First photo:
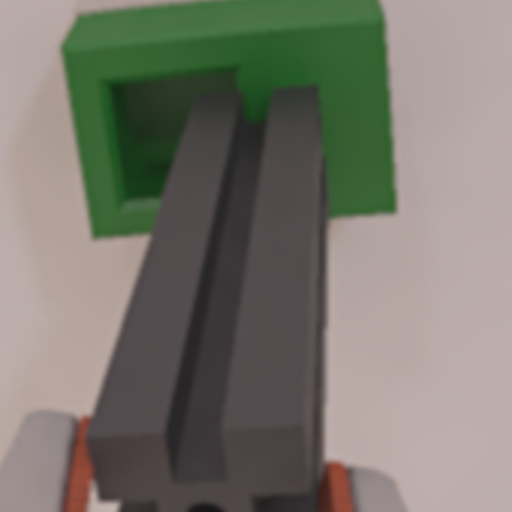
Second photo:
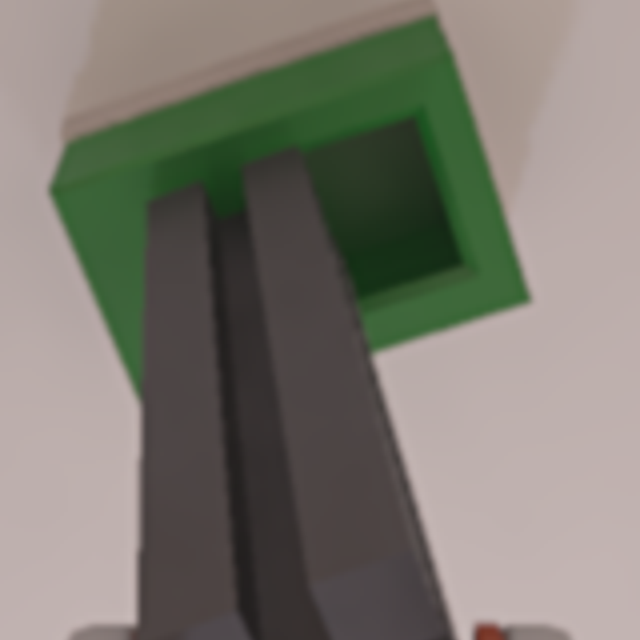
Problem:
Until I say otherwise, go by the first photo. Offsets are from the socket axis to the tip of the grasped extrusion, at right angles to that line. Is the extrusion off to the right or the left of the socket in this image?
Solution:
The right
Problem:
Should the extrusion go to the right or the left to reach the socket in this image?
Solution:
The left
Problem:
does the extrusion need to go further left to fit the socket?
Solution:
yes
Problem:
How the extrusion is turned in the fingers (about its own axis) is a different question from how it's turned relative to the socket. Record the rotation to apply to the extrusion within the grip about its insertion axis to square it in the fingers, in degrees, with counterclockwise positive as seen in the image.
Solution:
-20°
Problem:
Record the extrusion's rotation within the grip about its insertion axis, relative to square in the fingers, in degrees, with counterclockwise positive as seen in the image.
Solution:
+20°
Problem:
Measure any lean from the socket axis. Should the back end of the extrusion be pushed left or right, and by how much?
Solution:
Right, 3°
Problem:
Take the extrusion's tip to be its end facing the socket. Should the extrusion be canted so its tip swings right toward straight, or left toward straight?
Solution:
Left
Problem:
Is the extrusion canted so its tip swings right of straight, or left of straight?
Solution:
Right
